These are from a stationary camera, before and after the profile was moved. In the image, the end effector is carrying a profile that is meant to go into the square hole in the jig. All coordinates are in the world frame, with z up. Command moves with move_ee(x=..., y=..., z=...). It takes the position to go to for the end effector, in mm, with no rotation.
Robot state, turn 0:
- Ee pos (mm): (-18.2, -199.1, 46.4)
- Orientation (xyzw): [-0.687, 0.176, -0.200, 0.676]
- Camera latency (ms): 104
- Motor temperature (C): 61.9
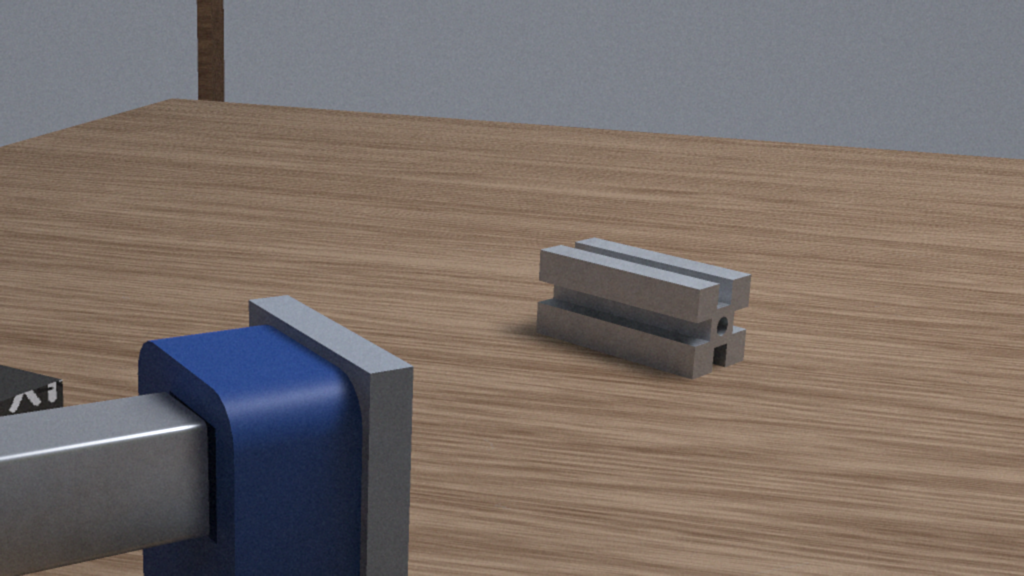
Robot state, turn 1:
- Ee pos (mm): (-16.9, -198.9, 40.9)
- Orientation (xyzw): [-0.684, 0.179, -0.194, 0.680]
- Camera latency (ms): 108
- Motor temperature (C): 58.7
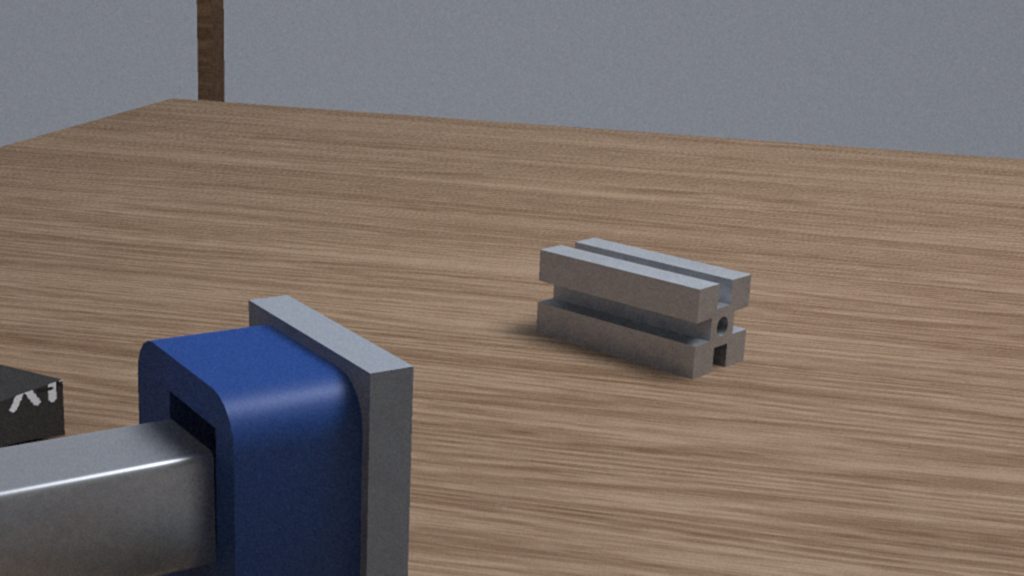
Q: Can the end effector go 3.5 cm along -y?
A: move_ee(x=-16.9, y=-233.9, z=40.9)
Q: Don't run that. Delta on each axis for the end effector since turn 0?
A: (1.3, 0.2, -5.5)
